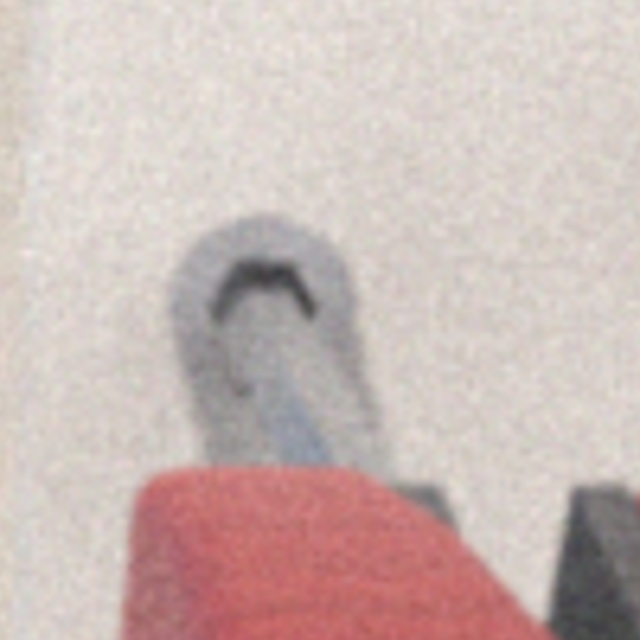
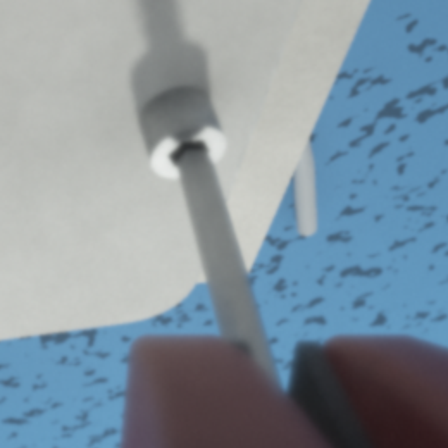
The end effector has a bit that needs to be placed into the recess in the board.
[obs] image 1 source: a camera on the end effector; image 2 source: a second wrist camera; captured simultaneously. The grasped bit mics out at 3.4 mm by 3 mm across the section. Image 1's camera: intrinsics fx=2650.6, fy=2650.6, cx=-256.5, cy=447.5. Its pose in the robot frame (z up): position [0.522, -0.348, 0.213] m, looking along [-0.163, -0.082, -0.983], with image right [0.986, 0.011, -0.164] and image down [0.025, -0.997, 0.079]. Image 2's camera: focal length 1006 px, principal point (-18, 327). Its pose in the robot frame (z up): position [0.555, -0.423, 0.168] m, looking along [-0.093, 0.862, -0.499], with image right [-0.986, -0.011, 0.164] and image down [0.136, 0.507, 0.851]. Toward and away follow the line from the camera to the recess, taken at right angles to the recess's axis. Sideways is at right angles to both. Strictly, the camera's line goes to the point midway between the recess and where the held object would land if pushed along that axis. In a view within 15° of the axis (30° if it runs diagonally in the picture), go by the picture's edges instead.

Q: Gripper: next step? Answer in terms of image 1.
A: Swing the bit's tail end 9.0° to the left and 17.5° toward the top of the picture, pivoting on its tip. Shift the bit 0.7 mm toward the top of the picture. Then guide it straight in.
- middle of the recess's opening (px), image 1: (261, 308)
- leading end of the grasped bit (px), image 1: (263, 328)
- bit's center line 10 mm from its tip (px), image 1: (317, 426)
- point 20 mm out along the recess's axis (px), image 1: (280, 325)
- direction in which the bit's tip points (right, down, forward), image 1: [0.00, -0.38, 0.93]
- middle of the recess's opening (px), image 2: (188, 153)
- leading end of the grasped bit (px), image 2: (194, 162)
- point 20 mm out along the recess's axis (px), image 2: (252, 335)
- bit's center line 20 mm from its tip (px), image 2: (234, 303)
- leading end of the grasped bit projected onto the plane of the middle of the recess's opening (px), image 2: (189, 148)
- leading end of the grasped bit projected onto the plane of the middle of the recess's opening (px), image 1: (262, 326)
